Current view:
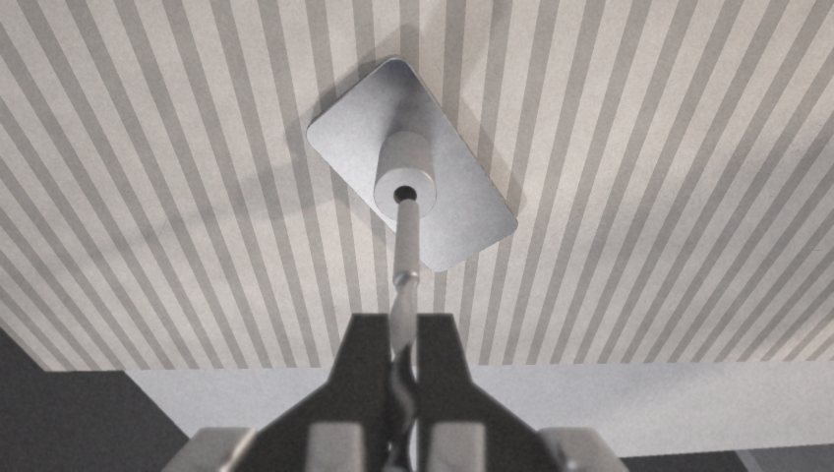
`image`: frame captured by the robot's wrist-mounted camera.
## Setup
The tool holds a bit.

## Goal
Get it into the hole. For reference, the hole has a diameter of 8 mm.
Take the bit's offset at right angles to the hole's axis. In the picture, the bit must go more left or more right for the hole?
More left
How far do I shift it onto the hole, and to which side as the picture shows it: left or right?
1.1 mm to the left
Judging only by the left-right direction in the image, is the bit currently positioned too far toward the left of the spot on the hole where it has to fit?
No
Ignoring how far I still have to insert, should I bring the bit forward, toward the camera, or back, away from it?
I should bring it back.
